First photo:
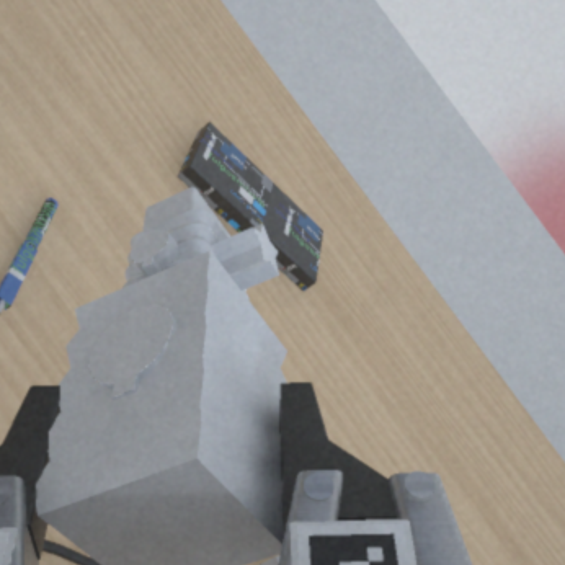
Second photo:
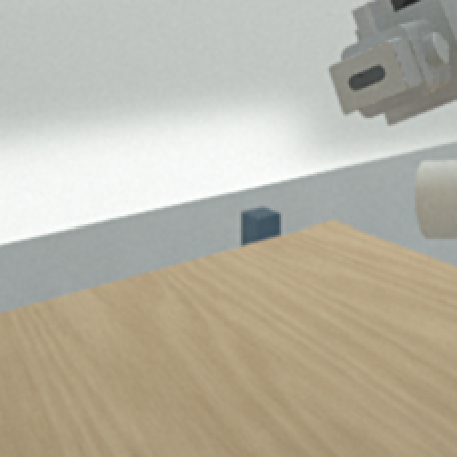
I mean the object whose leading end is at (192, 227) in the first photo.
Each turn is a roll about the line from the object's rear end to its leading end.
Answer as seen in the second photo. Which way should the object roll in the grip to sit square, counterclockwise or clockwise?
counterclockwise
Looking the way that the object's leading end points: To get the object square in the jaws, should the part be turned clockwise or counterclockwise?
clockwise
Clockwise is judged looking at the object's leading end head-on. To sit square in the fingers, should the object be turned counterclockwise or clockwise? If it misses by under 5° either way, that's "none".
counterclockwise
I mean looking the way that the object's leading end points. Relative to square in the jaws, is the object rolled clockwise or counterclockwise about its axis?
counterclockwise
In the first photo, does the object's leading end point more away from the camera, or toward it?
away
